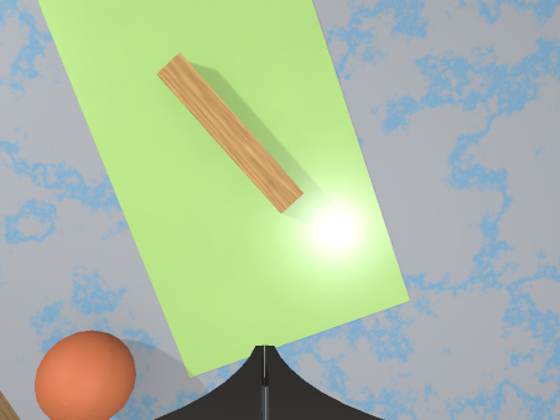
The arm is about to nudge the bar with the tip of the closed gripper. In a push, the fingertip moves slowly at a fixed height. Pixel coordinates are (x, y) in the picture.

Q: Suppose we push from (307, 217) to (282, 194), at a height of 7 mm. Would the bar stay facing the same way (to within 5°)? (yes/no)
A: yes
